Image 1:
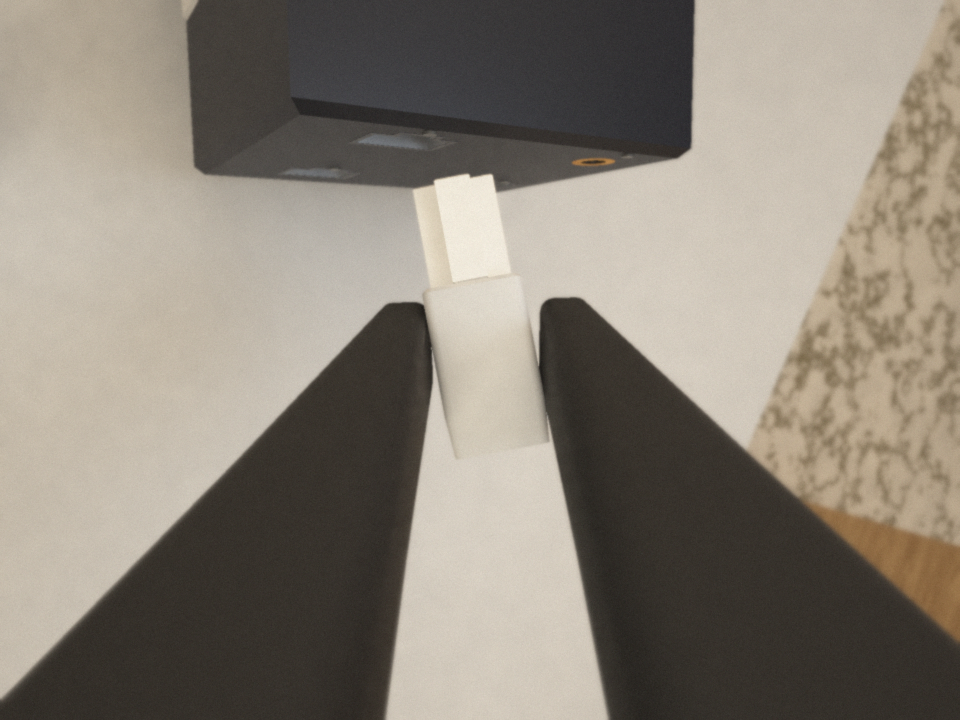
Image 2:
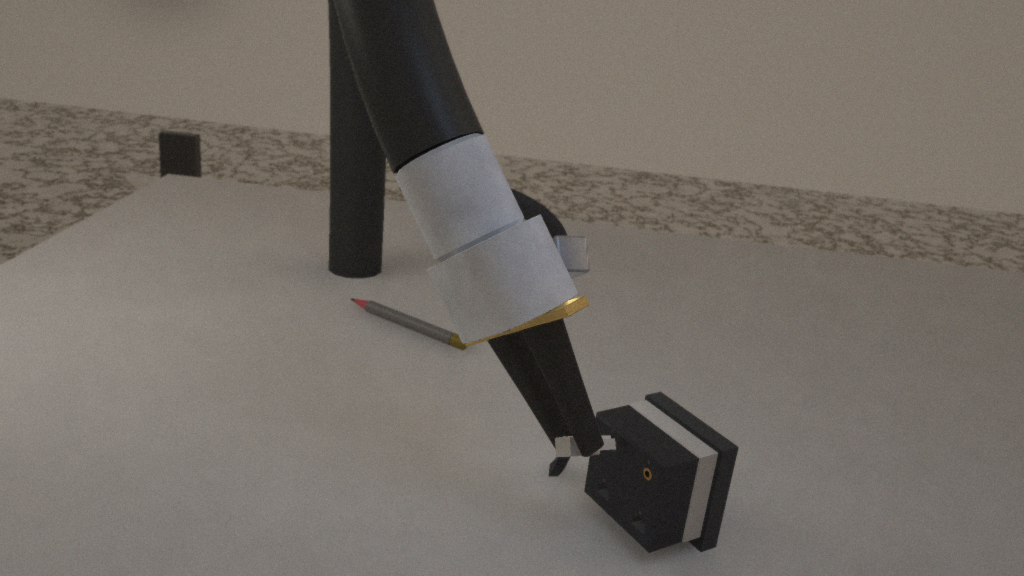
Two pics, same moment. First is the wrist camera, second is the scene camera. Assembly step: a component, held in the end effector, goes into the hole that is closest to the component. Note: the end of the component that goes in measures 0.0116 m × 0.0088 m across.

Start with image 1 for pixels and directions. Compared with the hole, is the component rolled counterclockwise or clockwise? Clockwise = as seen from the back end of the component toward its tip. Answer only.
counterclockwise
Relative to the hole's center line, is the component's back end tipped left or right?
right
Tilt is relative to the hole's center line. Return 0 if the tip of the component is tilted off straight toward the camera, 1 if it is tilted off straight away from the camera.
1
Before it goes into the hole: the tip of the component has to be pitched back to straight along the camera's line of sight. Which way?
Toward the lens
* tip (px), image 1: (453, 187)
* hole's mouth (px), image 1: (402, 142)
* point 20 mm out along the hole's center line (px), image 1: (405, 278)
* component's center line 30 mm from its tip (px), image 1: (490, 386)
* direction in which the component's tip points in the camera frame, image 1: [-0.18, -0.98, 0.04]
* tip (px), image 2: (609, 444)
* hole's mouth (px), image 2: (610, 443)
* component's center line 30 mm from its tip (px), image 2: (573, 446)
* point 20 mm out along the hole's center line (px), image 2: (585, 449)
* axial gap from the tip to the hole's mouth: 6.6 mm
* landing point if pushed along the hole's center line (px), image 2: (617, 442)
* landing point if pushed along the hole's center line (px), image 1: (452, 141)
